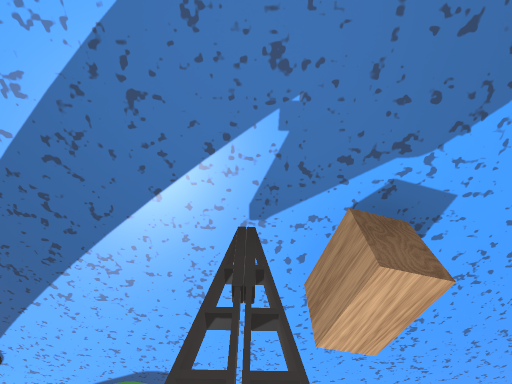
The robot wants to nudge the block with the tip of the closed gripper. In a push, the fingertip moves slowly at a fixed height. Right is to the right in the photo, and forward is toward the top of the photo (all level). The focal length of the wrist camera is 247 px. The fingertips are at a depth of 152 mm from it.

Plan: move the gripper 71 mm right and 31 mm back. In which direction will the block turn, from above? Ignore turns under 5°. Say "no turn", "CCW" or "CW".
no turn
